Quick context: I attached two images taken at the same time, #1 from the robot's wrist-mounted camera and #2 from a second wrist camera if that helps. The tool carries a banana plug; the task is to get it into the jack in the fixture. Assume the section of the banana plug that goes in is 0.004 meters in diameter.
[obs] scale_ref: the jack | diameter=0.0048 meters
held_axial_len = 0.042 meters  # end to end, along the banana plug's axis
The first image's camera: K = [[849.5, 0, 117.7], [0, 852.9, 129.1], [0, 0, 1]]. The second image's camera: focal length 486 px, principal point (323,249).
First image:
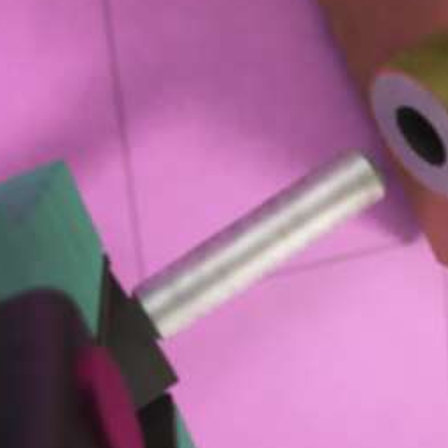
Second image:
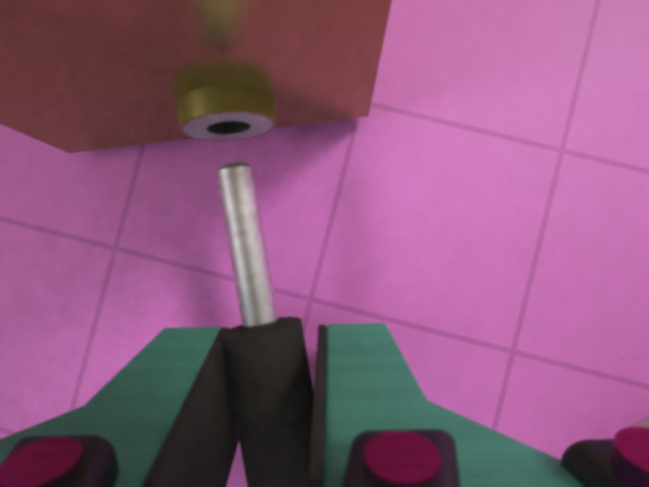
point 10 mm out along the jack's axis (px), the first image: (299,216)
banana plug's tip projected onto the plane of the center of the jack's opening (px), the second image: (229,127)

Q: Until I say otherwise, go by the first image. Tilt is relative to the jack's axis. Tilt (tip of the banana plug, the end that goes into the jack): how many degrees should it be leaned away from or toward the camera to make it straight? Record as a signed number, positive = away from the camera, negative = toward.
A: 6°

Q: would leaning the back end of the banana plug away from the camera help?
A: no
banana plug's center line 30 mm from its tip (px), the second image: (279,432)

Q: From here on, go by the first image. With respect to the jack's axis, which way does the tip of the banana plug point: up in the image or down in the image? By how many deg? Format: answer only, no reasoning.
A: 0°
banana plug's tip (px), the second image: (233,164)
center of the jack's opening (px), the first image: (420,136)
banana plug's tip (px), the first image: (371,167)
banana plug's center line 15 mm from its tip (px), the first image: (180,294)
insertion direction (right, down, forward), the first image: [0.84, -0.51, 0.16]
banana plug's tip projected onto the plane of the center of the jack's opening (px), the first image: (419,135)
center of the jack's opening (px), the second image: (228,127)

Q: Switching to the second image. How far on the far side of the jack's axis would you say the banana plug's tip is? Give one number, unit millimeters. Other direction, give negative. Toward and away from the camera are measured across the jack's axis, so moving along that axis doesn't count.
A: 0
